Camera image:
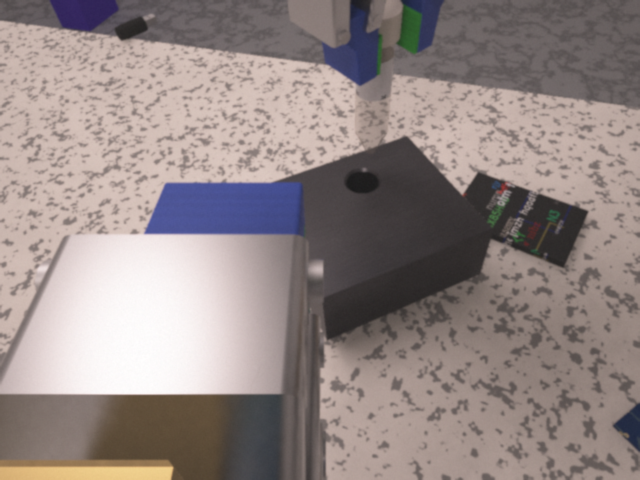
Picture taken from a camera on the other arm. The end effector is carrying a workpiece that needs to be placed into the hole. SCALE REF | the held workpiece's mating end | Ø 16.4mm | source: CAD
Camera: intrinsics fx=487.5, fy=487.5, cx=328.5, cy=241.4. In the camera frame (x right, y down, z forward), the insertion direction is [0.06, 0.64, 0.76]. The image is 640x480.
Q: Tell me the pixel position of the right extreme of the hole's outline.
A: (379, 180)
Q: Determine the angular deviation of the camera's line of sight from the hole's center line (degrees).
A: 47
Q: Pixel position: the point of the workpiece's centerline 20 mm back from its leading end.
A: (371, 121)
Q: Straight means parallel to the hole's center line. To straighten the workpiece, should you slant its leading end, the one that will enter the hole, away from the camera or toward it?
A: toward
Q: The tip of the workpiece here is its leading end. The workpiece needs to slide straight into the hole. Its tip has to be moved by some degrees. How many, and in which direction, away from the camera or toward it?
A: 4 degrees, toward the camera.
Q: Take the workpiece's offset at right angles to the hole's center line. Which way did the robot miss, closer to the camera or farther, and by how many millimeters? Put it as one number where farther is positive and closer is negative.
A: +8.2 mm
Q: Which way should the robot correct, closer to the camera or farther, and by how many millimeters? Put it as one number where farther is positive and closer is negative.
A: -8.2 mm
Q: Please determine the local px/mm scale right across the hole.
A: 1.9
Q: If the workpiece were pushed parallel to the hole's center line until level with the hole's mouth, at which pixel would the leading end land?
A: (369, 170)
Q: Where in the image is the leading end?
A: (370, 151)
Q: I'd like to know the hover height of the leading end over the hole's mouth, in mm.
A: 12.8
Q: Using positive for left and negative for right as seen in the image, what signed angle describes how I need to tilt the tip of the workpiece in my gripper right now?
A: -2°
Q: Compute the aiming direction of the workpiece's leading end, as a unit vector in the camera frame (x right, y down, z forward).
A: [0.03, 0.59, 0.81]
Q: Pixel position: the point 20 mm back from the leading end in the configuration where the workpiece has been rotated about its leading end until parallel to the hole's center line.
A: (370, 119)
